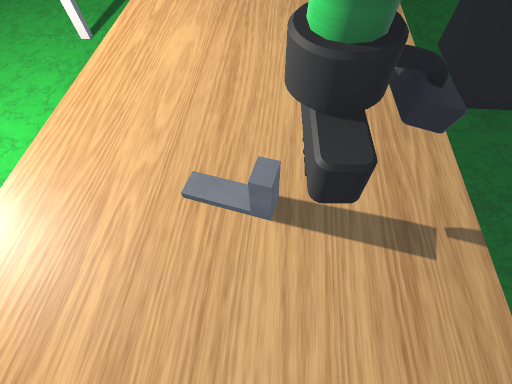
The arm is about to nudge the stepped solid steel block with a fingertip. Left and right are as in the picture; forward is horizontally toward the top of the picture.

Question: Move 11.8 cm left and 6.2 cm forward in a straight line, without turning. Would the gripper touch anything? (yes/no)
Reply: yes
